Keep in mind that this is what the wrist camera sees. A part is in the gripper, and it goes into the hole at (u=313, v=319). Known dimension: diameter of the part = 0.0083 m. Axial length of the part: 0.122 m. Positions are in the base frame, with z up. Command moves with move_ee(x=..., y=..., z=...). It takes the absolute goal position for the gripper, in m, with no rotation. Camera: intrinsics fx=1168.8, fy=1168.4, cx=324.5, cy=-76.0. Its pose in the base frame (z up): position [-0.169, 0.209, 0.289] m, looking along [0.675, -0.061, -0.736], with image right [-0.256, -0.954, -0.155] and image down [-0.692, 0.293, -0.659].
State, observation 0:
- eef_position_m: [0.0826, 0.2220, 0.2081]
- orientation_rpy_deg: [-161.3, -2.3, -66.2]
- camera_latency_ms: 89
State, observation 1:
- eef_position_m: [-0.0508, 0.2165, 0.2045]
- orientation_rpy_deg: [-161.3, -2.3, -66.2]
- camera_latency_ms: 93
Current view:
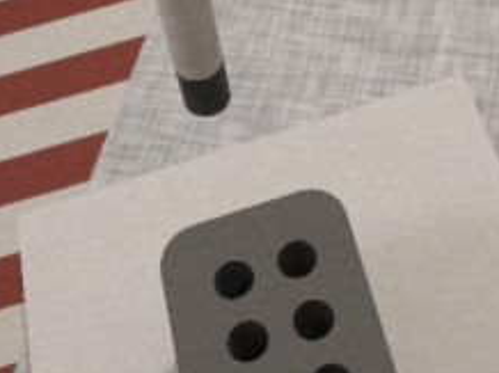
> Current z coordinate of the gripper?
0.2045 m

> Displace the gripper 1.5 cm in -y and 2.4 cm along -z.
move_ee(x=-0.0508, y=0.2015, z=0.1805)

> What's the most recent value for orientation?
[-161.3, -2.3, -66.2]

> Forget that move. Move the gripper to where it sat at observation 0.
move_ee(x=0.0826, y=0.2220, z=0.2081)
